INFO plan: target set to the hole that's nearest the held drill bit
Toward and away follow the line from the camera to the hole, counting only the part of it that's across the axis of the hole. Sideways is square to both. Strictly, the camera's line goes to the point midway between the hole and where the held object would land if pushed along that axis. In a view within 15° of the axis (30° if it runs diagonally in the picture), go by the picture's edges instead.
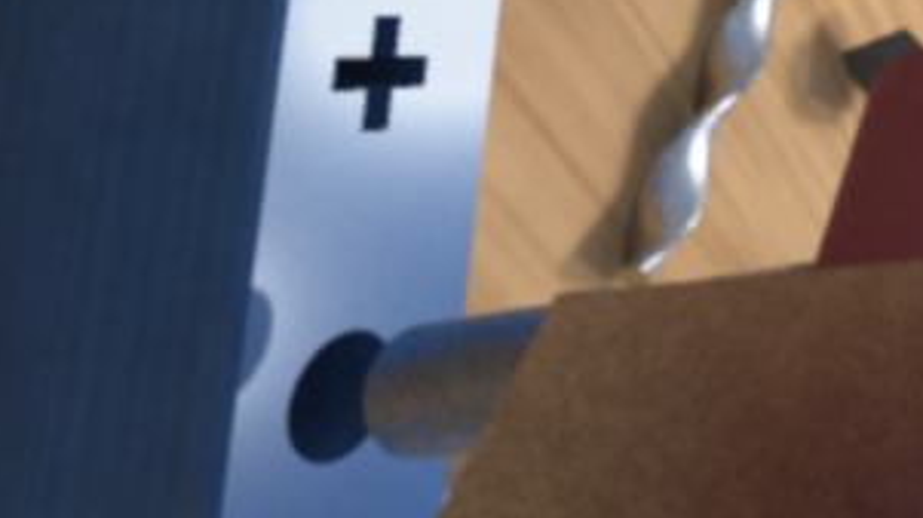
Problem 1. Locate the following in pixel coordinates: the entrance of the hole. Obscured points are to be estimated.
(342, 395)
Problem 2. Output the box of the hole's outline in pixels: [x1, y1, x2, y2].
[286, 329, 393, 463]
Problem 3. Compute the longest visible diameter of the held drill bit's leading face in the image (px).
112 px
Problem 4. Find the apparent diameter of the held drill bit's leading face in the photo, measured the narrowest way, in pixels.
88 px
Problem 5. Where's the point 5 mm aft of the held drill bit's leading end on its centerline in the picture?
(451, 386)
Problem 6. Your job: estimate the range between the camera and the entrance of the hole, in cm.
16.0 cm
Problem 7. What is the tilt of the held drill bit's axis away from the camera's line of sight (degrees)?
34.2°
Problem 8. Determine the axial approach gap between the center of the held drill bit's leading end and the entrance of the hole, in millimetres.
12.2 mm
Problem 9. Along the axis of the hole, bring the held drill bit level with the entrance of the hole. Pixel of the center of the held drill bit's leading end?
(312, 372)
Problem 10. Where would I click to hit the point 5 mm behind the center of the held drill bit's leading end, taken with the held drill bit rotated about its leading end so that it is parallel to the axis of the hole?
(459, 399)
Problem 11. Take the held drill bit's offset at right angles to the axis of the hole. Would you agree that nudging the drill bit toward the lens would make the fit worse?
Yes
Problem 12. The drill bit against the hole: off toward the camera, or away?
toward the camera
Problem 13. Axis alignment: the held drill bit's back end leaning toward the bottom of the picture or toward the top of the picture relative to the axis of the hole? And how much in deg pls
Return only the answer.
Up, 9.7°
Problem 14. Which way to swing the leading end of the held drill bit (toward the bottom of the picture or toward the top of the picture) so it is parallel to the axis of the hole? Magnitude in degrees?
Up, 9.7°
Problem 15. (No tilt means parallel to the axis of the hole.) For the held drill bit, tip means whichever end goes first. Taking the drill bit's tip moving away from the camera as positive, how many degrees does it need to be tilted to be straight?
-14.5°
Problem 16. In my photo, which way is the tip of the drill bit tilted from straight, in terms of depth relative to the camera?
Away from the camera
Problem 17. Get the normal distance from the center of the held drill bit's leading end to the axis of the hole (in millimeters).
4.6 mm
